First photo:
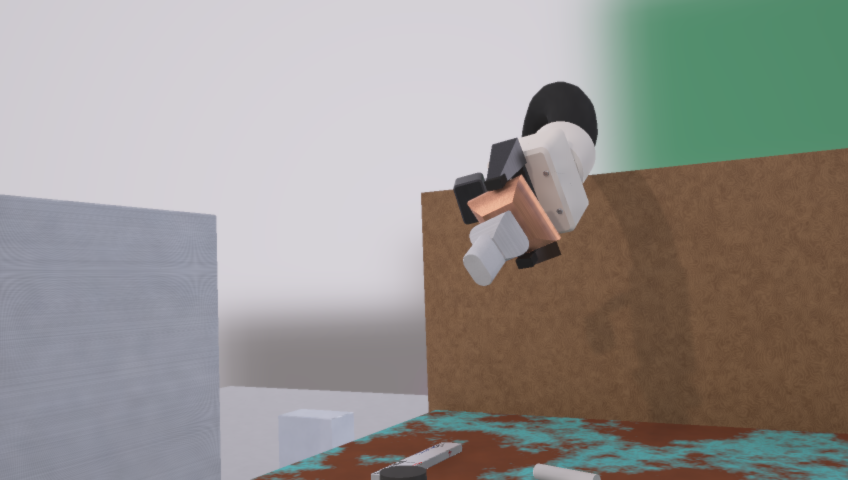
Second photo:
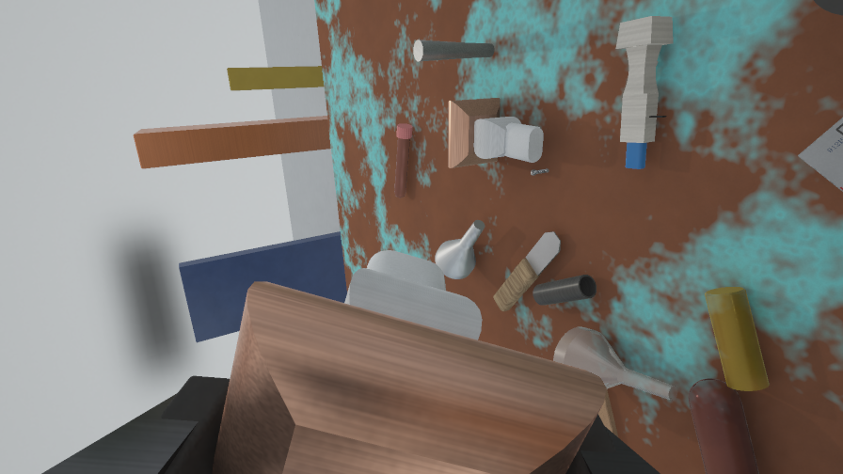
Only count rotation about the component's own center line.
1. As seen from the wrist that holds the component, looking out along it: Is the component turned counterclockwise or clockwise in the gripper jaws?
clockwise
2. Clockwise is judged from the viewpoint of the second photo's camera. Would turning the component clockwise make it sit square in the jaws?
no
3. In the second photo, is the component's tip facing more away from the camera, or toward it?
away
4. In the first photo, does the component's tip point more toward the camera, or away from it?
toward
